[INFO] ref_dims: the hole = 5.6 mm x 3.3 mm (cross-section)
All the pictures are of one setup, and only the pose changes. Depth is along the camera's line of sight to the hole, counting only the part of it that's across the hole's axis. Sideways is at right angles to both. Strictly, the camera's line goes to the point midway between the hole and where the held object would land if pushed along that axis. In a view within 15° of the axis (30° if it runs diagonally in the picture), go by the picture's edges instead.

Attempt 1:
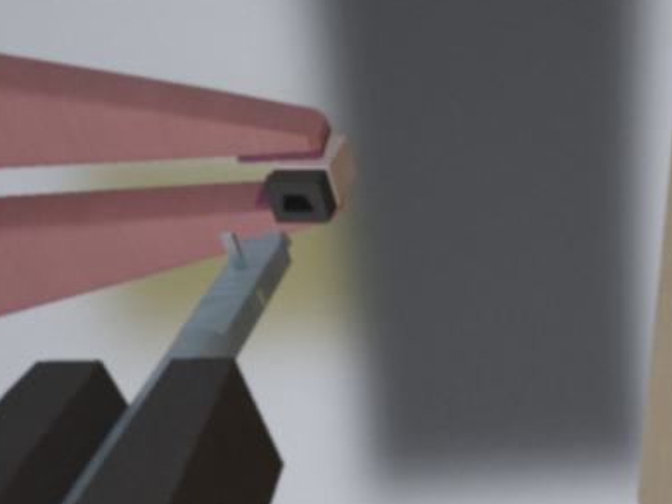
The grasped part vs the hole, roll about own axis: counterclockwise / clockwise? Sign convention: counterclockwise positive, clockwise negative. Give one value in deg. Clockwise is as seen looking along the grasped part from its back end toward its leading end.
0
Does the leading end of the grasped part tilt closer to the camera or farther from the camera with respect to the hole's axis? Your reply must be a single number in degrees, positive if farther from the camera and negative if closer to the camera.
0
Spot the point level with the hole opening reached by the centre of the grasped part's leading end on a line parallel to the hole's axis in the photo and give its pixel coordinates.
(296, 203)
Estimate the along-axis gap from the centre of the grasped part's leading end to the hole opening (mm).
13 mm

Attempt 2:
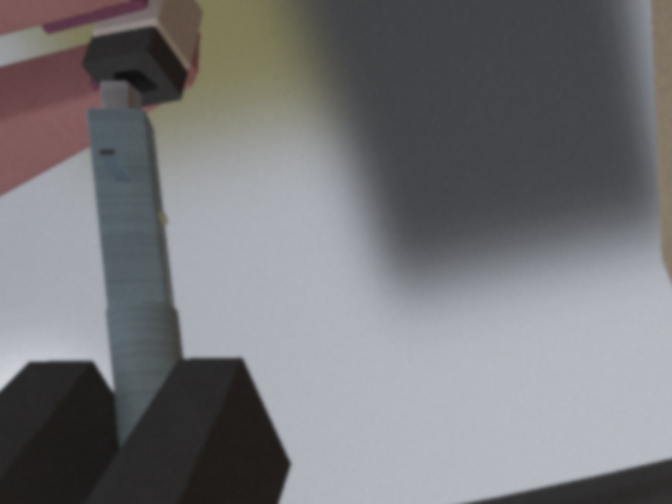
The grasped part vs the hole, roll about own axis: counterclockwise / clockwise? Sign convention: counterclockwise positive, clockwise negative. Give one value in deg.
-21
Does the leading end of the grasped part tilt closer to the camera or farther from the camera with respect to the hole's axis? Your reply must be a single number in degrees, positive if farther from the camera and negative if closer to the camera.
-12
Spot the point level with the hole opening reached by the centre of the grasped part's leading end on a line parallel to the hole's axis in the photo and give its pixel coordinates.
(125, 61)
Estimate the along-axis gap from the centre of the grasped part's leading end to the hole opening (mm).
6 mm

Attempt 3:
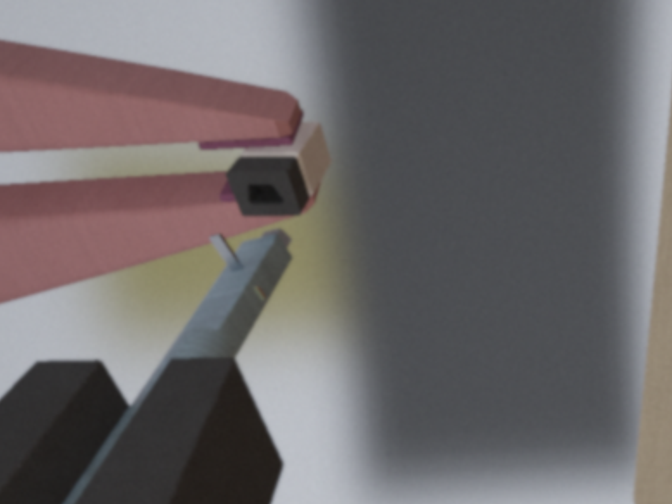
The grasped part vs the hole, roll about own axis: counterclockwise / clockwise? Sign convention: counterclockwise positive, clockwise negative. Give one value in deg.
13
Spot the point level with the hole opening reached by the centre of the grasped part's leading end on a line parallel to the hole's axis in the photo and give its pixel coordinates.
(277, 233)
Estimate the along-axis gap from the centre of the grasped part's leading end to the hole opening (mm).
1 mm

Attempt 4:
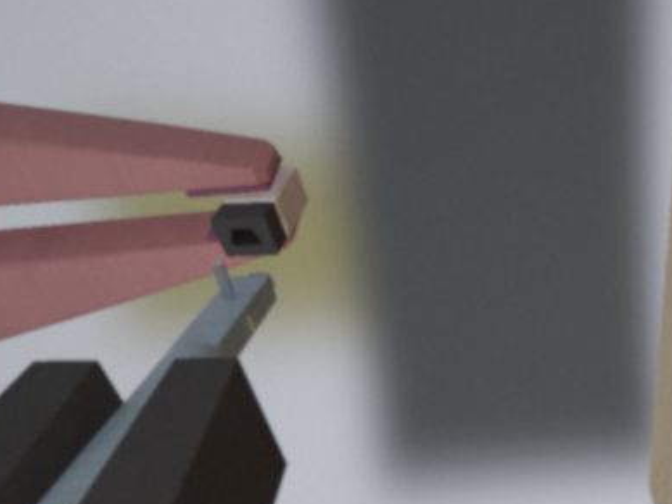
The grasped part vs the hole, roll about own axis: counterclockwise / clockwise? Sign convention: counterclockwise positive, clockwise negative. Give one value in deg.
-1
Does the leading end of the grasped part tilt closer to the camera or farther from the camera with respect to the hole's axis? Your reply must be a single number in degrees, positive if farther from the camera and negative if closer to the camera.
11
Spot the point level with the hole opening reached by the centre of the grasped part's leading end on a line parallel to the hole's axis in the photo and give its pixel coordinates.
(279, 247)
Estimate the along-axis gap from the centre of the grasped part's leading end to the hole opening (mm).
12 mm

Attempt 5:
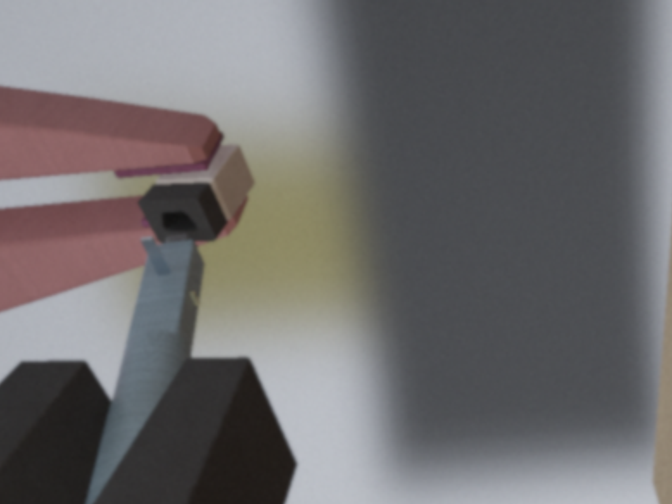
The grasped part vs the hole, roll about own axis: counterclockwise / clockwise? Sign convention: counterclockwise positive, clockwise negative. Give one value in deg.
-2
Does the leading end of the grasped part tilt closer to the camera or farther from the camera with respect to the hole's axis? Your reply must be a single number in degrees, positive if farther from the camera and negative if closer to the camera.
13
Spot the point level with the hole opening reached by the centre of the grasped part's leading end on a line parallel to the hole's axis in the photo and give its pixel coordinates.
(184, 236)
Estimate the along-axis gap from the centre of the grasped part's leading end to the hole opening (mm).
2 mm

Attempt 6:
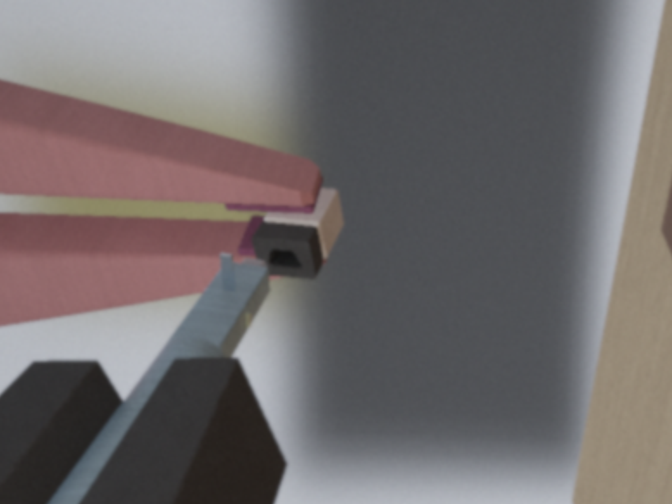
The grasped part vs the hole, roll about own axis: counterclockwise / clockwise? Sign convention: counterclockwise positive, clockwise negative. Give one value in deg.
-8
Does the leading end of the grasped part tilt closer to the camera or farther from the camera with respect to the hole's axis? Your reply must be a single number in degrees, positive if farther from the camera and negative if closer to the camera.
8
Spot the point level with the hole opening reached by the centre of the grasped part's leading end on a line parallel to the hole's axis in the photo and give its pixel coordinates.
(264, 250)
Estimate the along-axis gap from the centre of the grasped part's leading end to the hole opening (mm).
6 mm

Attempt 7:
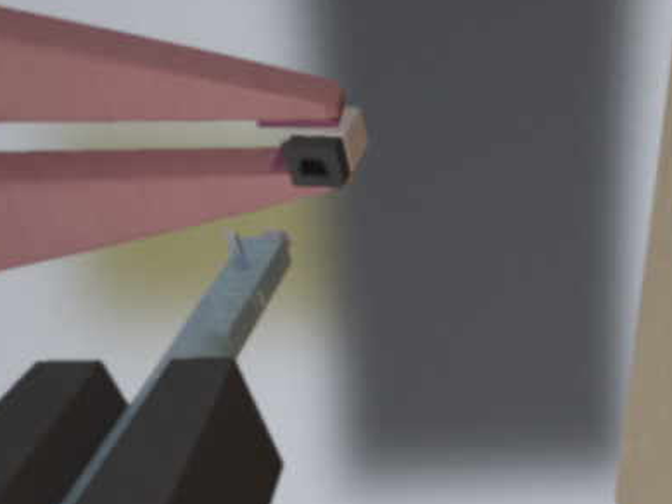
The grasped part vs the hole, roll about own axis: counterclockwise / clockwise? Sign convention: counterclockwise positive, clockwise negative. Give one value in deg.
-1
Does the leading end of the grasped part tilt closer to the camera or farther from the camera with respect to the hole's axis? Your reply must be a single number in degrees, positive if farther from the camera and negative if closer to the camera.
0
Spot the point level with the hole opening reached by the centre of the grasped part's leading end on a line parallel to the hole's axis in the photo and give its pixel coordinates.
(315, 174)
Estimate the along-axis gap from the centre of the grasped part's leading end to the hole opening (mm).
26 mm

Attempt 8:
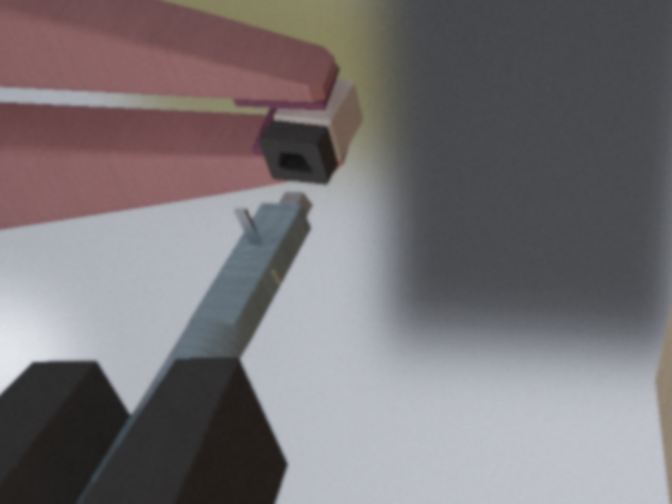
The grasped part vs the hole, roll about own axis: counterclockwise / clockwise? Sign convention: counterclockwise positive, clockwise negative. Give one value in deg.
4
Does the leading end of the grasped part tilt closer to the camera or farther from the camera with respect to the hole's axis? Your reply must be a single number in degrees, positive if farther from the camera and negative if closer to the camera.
0
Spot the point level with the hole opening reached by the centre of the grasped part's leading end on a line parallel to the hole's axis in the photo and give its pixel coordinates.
(315, 166)
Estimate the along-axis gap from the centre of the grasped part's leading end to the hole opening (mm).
10 mm
